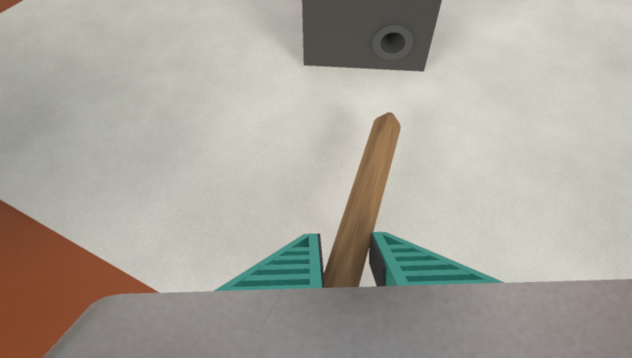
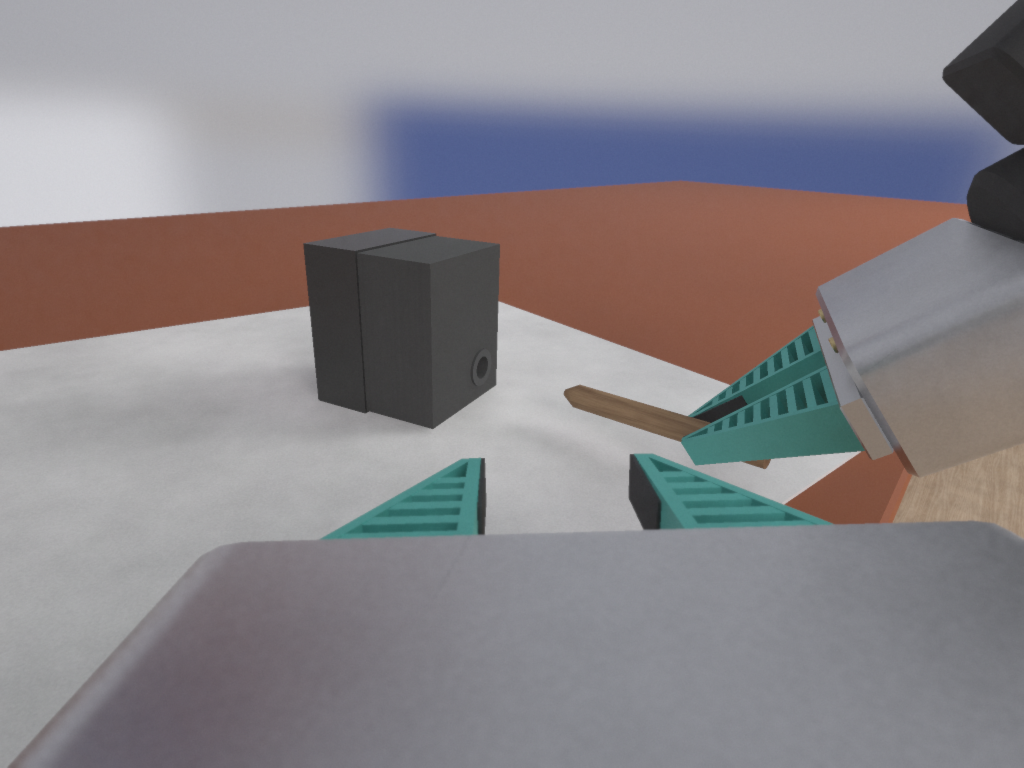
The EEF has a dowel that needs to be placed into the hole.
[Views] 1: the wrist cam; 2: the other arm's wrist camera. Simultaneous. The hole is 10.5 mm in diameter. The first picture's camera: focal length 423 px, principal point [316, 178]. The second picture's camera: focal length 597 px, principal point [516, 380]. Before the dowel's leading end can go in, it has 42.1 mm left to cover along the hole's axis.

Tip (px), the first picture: [389, 115]
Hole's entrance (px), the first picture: [392, 43]
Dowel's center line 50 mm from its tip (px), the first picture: [357, 224]
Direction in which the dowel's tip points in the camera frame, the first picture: [0.30, -0.74, 0.61]
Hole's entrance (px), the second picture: [482, 367]
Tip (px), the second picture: [565, 392]
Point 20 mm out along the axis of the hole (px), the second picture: [521, 376]
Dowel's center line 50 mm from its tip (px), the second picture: [674, 426]
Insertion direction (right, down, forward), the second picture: [-0.89, -0.20, 0.40]
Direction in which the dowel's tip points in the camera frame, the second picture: [-0.77, -0.24, 0.59]
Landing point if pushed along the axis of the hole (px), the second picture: [479, 373]
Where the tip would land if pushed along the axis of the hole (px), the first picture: [387, 46]

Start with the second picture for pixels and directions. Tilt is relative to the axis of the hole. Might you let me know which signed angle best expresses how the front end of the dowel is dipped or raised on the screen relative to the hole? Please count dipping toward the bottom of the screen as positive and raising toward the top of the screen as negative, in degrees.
-4°

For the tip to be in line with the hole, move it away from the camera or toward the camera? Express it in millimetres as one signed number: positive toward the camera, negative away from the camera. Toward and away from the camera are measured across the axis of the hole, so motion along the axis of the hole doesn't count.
-1.1

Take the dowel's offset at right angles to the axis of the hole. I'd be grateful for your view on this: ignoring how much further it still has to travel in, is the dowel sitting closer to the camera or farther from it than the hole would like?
closer

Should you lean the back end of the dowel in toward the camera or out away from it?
away

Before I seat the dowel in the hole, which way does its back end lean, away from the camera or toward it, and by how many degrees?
Toward the camera, by 13 degrees.

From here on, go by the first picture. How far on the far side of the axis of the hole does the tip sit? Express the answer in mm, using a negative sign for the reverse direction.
1.6

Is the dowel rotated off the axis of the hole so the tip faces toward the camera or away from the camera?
Away
